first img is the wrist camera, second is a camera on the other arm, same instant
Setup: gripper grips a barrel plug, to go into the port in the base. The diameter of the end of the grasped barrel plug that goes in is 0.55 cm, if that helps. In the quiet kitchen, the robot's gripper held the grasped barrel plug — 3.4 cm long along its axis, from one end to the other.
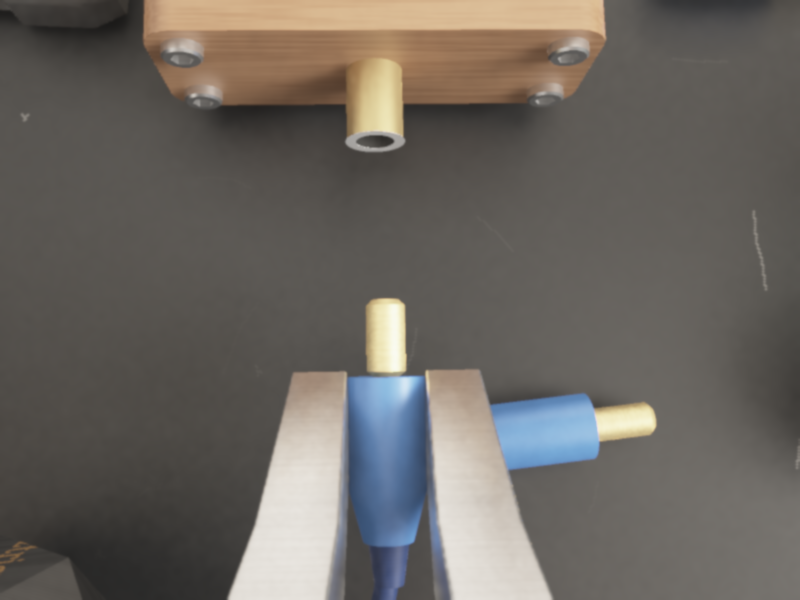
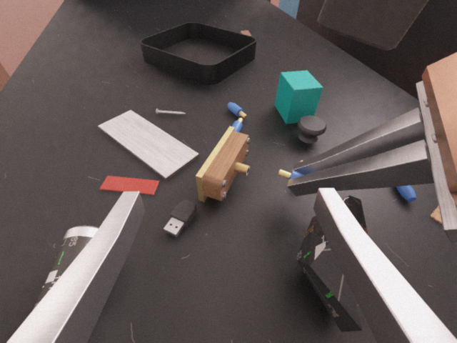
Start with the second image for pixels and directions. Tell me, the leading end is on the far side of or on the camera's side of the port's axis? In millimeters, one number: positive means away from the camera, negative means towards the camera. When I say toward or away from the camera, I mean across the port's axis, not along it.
-6.3

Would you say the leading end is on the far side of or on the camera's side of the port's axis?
camera's side

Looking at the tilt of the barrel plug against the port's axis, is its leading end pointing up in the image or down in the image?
up

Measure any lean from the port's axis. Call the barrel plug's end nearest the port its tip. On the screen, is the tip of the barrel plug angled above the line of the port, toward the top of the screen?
Yes

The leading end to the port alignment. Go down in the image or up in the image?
down

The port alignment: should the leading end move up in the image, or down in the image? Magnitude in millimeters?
down, 6.8 mm
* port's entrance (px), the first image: [375, 141]
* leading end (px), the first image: [385, 299]
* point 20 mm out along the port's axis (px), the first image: [377, 264]
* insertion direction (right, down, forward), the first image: [-0.03, -0.99, 0.16]
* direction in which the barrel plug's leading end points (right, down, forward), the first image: [-0.02, -1.00, 0.07]
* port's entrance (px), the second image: [248, 170]
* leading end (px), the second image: [278, 172]
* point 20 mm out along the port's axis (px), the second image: [268, 177]
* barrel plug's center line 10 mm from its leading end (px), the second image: [289, 176]
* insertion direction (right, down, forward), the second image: [-0.93, -0.29, 0.23]
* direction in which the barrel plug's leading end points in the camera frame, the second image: [-0.92, -0.35, 0.17]
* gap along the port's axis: 27.2 mm
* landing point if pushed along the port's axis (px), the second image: [249, 163]
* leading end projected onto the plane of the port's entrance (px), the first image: [381, 119]
